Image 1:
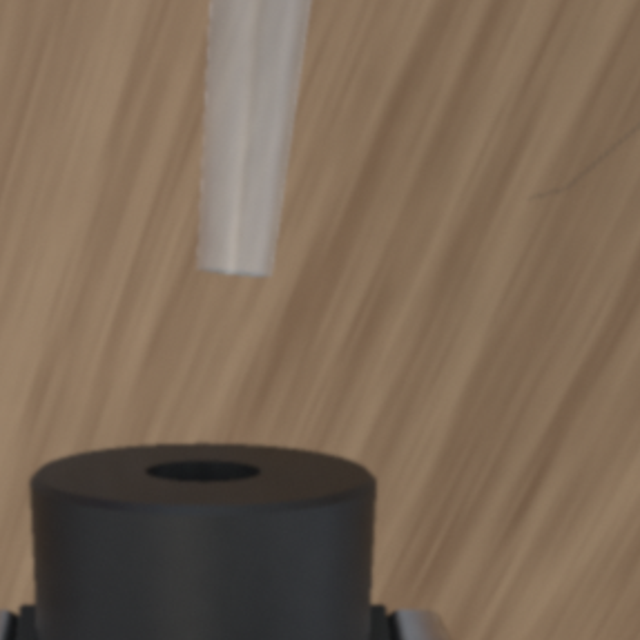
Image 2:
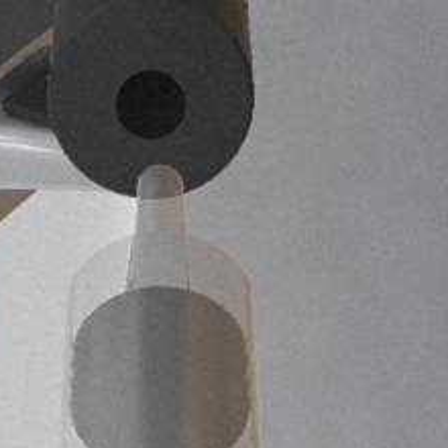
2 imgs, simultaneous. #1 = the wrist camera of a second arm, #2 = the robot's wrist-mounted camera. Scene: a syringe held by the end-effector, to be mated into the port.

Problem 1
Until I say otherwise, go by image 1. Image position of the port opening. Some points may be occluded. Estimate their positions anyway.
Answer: [203, 470]
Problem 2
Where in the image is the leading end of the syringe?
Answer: [234, 272]
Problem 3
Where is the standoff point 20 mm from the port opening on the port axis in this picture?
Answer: [204, 57]
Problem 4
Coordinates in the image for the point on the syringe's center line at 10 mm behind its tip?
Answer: [254, 57]
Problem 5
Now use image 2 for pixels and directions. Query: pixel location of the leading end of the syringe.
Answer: [160, 184]
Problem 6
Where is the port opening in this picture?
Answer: [150, 105]
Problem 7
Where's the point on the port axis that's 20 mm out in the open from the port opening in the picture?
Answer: [149, 234]
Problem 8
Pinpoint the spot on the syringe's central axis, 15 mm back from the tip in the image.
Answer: [160, 303]
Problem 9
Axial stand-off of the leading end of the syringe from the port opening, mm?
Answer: 10.1 mm
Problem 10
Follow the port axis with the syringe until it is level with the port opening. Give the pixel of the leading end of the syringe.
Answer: [160, 122]
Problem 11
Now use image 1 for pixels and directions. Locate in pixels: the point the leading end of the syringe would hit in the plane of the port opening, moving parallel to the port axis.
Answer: [232, 468]
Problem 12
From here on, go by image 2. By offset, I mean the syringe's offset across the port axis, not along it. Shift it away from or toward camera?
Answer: Toward
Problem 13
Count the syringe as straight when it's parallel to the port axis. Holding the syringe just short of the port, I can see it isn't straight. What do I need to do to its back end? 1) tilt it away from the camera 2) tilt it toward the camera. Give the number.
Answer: 2
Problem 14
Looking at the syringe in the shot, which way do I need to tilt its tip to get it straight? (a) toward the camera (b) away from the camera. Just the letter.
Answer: b
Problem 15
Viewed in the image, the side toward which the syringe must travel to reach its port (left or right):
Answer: Left
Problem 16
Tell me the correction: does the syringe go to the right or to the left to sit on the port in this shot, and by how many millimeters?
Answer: To the left, 0.9 millimeters
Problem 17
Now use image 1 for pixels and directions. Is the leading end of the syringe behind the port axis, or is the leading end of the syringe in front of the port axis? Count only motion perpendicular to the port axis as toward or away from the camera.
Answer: behind
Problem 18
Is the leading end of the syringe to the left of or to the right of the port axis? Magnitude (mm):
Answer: 1.6 mm right
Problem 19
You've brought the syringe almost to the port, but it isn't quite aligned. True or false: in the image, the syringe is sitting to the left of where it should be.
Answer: False
